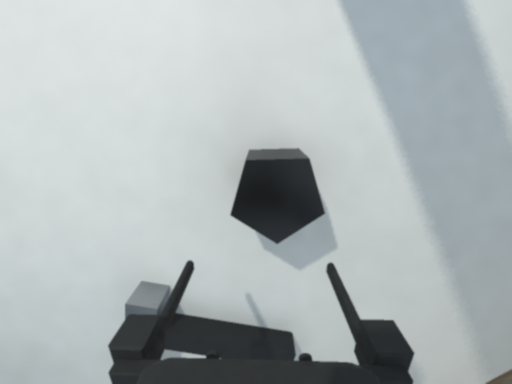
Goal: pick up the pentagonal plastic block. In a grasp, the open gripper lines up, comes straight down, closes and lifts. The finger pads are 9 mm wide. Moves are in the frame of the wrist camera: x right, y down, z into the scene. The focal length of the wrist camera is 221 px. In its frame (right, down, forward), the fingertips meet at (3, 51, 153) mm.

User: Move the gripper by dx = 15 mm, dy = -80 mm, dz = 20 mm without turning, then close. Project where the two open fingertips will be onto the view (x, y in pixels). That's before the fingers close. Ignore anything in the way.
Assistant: (220, 154) and (336, 155)

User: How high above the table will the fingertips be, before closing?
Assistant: 18 mm

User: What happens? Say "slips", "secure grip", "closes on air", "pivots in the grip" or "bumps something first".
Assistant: secure grip
